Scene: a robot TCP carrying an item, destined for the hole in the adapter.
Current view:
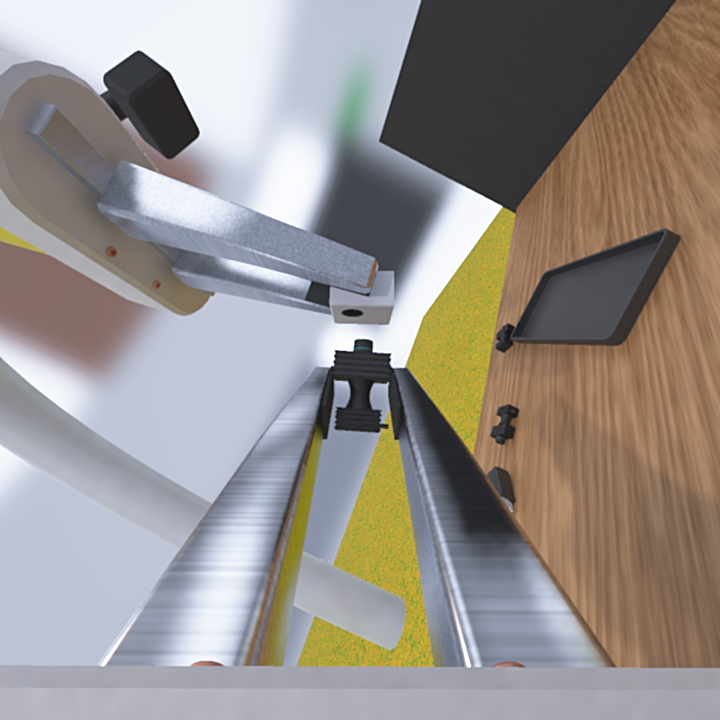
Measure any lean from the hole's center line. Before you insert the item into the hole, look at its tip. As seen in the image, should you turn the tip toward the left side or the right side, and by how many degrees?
The left side, 2.5 degrees

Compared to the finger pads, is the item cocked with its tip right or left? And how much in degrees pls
Right, 3.3°

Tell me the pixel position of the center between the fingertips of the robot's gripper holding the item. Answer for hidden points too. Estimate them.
[361, 380]

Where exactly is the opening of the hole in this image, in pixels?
[352, 313]

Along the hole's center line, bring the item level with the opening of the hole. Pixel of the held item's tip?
[364, 311]

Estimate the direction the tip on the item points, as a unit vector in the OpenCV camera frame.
[0.07, -0.97, 0.21]

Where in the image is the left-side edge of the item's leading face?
[354, 340]

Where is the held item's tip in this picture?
[363, 341]

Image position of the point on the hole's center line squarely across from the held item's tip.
[351, 342]

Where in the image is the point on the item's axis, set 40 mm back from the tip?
[357, 427]
